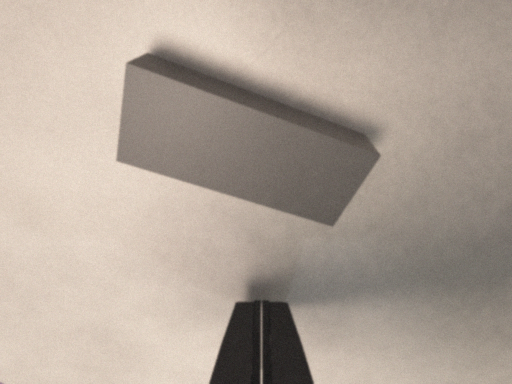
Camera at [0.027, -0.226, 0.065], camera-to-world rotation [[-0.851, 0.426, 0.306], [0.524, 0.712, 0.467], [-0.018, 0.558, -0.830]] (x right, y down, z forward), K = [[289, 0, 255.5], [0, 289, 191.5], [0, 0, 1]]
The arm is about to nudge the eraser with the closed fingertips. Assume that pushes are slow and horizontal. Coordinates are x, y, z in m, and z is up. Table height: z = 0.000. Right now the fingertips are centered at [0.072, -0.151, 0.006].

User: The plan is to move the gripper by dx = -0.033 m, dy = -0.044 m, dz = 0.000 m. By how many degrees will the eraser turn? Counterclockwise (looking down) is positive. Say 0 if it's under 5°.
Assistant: 24
